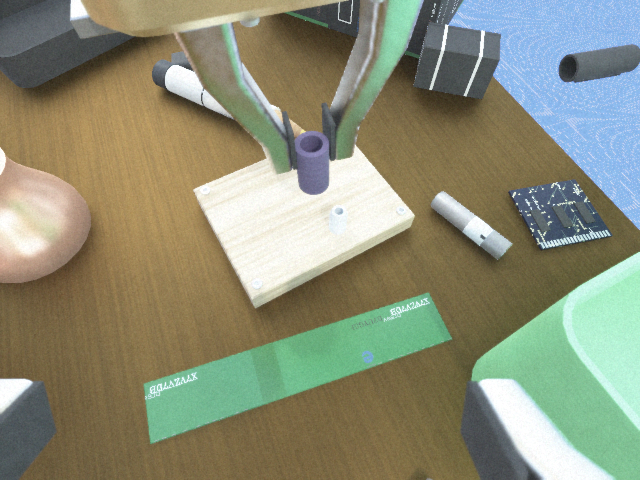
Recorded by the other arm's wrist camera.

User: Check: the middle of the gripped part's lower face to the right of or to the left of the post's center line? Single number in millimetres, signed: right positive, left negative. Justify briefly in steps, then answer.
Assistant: Bottom at (313, 182), post at (339, 211)
Gap along the axis ≈ 13.8 mm
Pushed straight on, it lands at (313, 200)
Its miss has a component of 25.9 px left
Scale that way ≈ 2.01 px/mm
Offset = 25.9 / 2.01 = 12.9 mm
So: -12.9

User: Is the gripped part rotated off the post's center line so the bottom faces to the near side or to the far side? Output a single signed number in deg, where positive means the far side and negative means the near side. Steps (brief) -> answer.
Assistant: If it were straight, the gripped part would be seen about 38° from end-on
It's seen about 38° from end-on
Its tail end leans 38 - 38 = 0°
So: 0

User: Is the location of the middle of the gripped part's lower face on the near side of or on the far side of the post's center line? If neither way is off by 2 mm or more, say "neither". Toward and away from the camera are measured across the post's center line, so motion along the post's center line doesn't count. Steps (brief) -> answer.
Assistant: Bottom at (313, 182), post at (339, 211)
Gap along the axis ≈ 13.8 mm
Pushed straight on, it lands at (313, 200)
Its miss has a component of 9.4 px to the far side
Scale that way ≈ 1.65 px/mm
Offset = 9.4 / 1.65 = 5.7 mm
So: Far side

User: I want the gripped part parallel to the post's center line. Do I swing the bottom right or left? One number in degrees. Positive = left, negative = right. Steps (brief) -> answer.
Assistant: Bottom at (313, 182)
20 mm back along its center line: (312, 154)
If it were straight, that would be at (314, 153)
The difference has a component of 2.1 px left
At about 2.33 px/mm, that's 2.1 / 2.33 = 0.9 mm
Its tail end leans asin(0.9 / 20) = 3° that way, so its bottom points right
So: 3

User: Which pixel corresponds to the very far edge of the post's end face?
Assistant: (339, 205)

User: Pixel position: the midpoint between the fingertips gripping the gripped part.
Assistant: (310, 154)

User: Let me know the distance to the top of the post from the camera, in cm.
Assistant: 20.1 cm

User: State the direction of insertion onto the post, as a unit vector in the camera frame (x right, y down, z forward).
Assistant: [-0.02, 0.51, 0.86]

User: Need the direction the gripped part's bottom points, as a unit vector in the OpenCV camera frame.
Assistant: [0.03, 0.49, 0.87]

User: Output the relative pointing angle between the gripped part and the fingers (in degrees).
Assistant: 0
